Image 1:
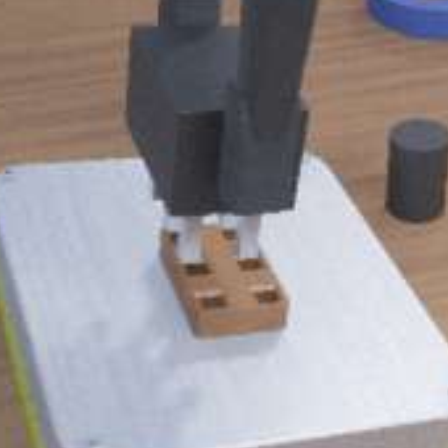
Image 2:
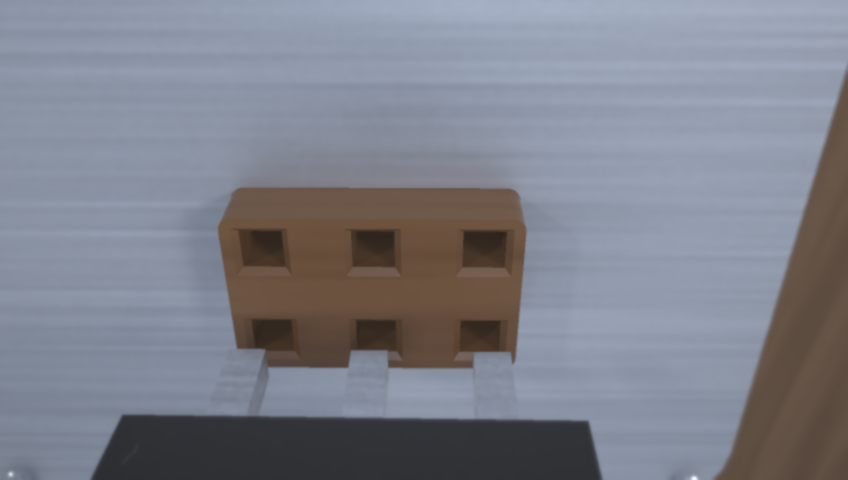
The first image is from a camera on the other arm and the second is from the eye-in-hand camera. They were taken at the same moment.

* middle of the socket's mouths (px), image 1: [223, 264]
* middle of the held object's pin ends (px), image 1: [200, 223]
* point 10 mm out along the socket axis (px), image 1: [227, 225]
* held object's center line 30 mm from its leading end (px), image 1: [214, 93]
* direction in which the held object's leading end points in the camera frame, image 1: [-0.16, 0.79, 0.59]
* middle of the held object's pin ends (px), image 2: [371, 409]
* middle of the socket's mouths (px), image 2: [374, 298]
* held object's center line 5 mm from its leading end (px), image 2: [368, 445]
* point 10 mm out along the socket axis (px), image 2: [368, 357]
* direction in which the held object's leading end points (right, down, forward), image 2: [0.02, -0.51, 0.86]
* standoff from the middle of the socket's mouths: 11.2 mm
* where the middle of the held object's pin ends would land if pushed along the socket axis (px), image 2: [377, 339]
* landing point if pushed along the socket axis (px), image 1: [197, 267]

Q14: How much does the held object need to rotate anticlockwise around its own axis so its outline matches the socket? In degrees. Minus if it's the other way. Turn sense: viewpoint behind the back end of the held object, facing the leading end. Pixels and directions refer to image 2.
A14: 0

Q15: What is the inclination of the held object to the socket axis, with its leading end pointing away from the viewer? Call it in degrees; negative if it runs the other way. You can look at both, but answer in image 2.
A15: 1

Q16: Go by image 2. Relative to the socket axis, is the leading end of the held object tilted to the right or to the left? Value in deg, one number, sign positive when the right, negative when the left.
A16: 1

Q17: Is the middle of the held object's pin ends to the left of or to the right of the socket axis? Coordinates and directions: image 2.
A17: right

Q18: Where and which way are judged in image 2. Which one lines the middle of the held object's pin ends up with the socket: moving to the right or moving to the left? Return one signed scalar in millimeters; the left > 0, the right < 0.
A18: 0.8

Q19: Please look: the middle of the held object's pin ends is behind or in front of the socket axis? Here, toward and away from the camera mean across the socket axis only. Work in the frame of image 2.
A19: behind

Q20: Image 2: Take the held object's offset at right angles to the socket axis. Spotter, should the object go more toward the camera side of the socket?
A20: Yes
